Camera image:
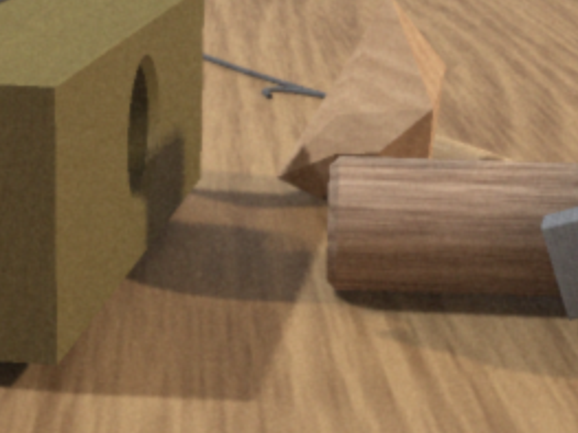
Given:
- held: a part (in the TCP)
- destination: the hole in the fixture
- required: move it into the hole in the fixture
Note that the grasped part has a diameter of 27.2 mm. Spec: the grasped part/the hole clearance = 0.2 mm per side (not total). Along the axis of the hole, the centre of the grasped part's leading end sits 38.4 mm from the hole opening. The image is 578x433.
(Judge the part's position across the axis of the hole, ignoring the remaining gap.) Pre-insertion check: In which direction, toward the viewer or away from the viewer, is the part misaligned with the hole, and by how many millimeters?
Away from the viewer, 4 mm

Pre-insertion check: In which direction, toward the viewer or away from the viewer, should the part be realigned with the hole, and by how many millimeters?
Toward the viewer, 4 mm

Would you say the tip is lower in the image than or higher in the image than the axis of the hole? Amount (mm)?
16 mm lower

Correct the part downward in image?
No

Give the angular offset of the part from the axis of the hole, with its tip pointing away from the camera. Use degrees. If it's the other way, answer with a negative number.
-5.2

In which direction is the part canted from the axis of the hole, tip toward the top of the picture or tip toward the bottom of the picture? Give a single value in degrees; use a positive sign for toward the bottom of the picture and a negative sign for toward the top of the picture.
1.6

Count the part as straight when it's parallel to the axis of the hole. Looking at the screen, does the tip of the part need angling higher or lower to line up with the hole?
Higher

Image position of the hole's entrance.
(144, 132)

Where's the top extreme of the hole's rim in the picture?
(147, 64)

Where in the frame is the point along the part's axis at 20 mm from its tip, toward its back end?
(426, 225)

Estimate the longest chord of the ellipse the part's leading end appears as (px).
113

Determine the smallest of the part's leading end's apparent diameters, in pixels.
0

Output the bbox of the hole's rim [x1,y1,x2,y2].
[129, 64, 157, 199]

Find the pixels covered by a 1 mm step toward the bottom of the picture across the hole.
4.9

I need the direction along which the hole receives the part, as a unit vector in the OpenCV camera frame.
[-0.99, -0.06, 0.16]

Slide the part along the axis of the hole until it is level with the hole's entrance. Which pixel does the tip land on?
(143, 211)

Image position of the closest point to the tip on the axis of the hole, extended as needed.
(330, 142)

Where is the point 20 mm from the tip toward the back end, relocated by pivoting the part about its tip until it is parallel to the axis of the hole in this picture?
(426, 228)
